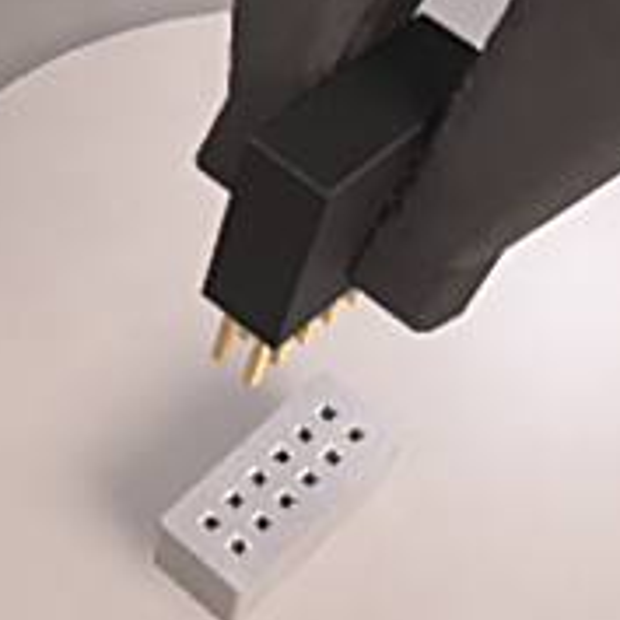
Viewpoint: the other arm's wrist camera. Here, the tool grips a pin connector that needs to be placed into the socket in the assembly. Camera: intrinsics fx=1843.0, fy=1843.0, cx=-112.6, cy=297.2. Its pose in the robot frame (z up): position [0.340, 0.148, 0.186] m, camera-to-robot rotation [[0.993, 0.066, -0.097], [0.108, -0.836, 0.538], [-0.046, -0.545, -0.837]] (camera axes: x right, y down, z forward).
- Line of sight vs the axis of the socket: 29°
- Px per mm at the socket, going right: 10.4
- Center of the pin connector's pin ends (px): x=298, y=317
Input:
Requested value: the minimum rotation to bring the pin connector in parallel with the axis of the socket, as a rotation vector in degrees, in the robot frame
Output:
[6, -5, 0]
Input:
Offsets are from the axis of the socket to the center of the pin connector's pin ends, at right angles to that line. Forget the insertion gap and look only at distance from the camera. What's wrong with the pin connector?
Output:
Too far from the camera.
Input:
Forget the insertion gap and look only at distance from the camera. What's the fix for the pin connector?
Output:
Move it toward the camera.
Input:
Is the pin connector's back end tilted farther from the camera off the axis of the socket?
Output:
Yes
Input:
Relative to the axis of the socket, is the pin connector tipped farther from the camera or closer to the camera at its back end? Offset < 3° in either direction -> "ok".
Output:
Farther
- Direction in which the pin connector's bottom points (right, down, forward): [-0.05, 0.62, 0.78]
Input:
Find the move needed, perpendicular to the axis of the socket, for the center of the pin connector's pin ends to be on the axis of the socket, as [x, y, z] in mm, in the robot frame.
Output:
[2.0, -2.8, 0.0]
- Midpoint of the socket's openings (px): x=283, y=477
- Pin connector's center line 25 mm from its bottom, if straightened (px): x=344, y=143
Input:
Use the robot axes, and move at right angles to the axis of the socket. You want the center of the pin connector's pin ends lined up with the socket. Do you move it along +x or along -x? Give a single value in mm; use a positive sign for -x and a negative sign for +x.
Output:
-2.0
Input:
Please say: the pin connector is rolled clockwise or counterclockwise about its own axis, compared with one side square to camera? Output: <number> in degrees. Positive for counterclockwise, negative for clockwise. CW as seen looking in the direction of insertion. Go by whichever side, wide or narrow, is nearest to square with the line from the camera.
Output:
-24
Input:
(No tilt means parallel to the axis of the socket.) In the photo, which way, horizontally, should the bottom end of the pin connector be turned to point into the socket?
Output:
Right
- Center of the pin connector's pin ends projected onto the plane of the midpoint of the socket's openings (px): x=263, y=450
